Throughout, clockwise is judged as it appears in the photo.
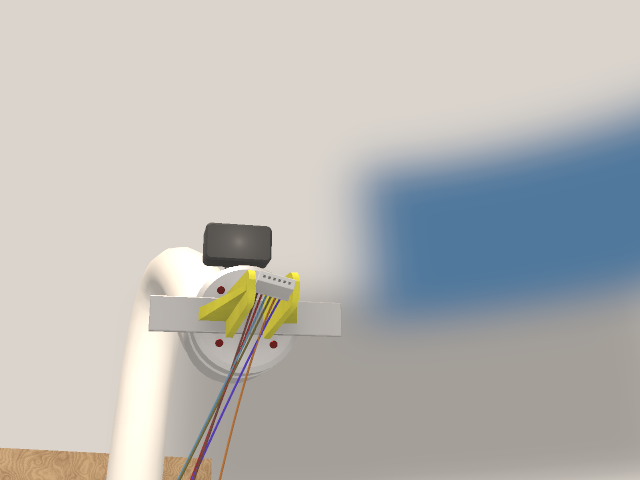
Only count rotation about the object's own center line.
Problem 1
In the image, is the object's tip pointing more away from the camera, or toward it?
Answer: Toward
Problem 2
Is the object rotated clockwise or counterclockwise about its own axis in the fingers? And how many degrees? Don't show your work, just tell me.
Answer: 14.0° clockwise
